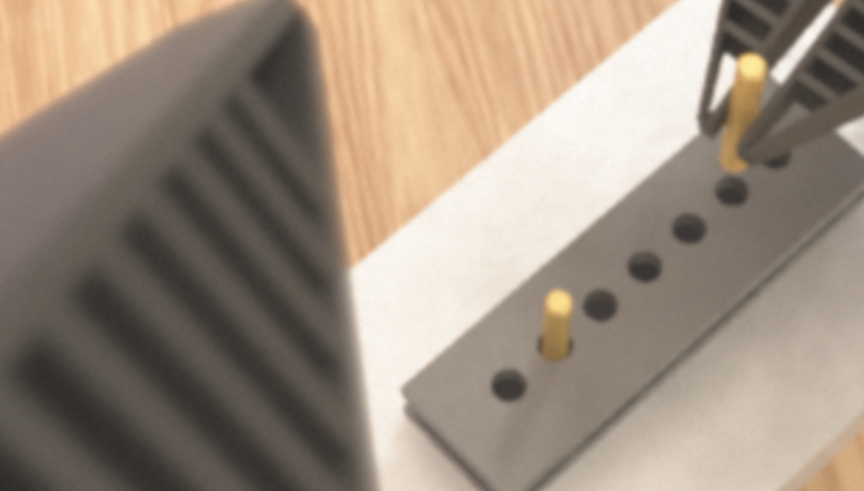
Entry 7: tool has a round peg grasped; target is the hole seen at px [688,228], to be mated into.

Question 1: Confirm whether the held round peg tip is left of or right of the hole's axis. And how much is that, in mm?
4.9 mm right

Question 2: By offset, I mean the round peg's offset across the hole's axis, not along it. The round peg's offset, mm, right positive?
4.9 mm

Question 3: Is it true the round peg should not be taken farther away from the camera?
No

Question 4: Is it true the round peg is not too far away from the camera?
Yes
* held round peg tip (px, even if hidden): (734, 161)
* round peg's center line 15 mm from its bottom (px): (742, 115)
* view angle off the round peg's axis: 30°
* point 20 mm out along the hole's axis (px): (700, 179)
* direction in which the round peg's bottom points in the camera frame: [0.06, 0.38, 0.92]
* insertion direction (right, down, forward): [0.02, 0.37, 0.93]
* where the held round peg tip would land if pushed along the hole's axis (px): (709, 251)
